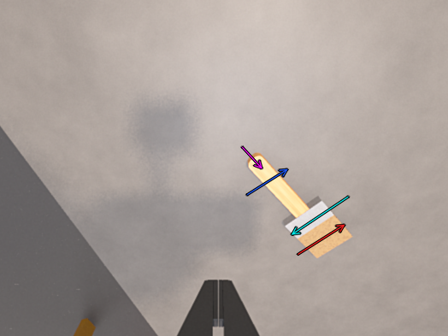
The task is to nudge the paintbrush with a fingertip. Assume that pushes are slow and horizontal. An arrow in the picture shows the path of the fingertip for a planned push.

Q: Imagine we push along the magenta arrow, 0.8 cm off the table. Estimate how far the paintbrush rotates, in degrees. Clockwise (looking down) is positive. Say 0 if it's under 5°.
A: 0
